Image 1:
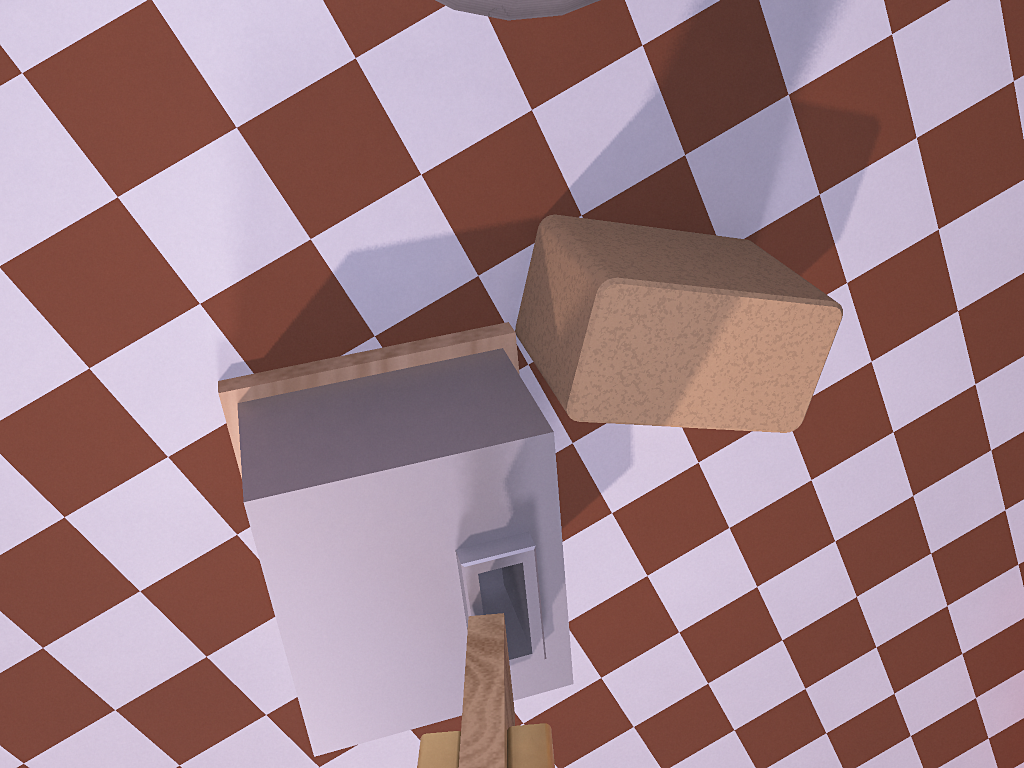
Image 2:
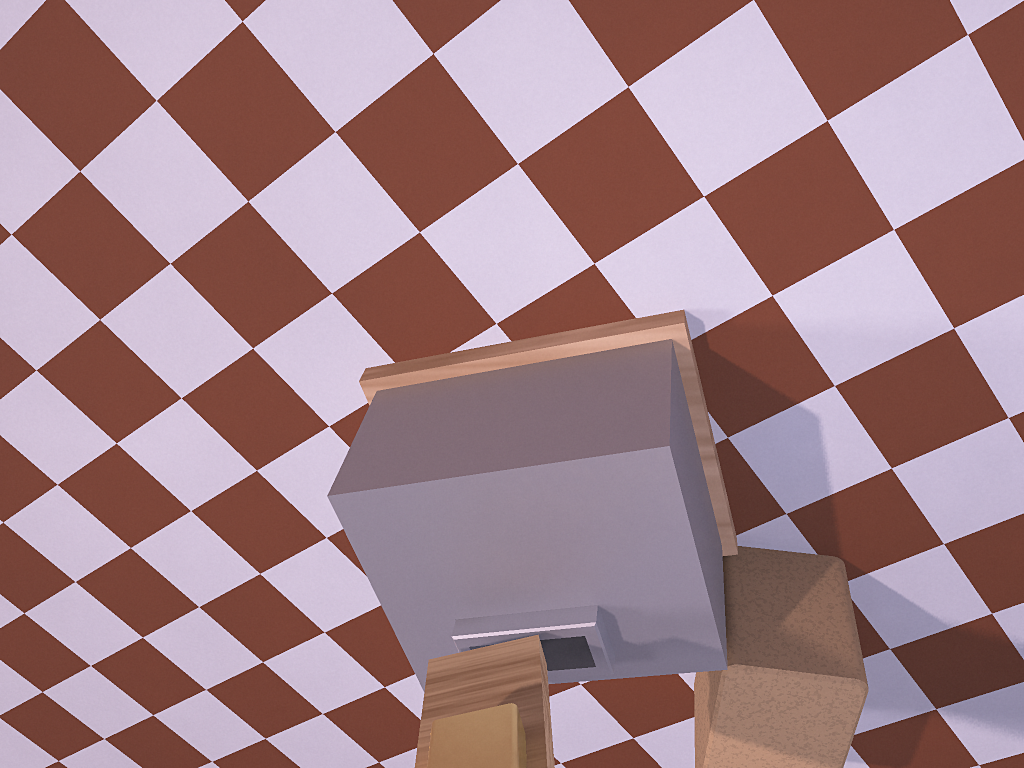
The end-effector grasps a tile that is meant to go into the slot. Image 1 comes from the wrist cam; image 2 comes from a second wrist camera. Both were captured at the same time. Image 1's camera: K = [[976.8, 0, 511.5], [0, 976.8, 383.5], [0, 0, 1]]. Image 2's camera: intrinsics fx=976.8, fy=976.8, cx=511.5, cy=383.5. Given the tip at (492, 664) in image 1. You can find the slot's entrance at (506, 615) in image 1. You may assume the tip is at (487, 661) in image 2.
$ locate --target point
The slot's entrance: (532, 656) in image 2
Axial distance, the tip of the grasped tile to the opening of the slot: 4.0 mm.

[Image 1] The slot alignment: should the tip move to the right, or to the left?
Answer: right
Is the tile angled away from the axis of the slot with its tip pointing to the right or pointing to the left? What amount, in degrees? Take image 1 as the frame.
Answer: right, 11 deg
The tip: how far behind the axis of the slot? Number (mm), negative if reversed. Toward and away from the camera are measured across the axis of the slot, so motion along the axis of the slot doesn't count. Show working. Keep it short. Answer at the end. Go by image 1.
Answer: Image 1: tip at (492, 664), slot at (506, 615)
Image 2: tip at (487, 661), slot at (532, 656)
Let g be the gap along the axis, d the offset away from image 1's camera, and s the offset to the right in image 1
s ≈ -5.1 mm
In image 1 it looks 6.5 mm out along the axis: 0.69 g + 0.72 d + 0.02 s = 6.5
In image 2 it looks -7.2 mm across the axis (right is positive): -0.85 d + 0.53 s = -7.2
Solving: g = 4.0 mm, d = 5.3 mm
Answer: 5.3
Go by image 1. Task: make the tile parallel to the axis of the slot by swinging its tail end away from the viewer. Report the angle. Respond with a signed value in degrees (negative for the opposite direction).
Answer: 16
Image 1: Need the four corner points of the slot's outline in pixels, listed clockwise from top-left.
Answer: (478, 573), (522, 562), (532, 653), (490, 665)
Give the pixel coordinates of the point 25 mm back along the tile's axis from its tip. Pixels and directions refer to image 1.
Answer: (490, 762)
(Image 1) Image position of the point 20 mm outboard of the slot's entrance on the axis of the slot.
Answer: (540, 702)
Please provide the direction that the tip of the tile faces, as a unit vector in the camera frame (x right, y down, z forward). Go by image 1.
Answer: [-0.01, -0.29, 0.96]
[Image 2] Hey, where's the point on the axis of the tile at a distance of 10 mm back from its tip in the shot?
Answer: (486, 696)
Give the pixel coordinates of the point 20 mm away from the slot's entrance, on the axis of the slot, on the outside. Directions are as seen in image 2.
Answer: (515, 757)
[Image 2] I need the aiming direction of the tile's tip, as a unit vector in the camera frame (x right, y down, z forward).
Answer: [-0.01, -0.29, 0.96]
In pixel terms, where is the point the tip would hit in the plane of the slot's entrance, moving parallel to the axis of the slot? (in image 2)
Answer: (491, 643)
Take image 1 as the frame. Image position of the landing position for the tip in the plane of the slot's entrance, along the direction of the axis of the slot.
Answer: (486, 647)
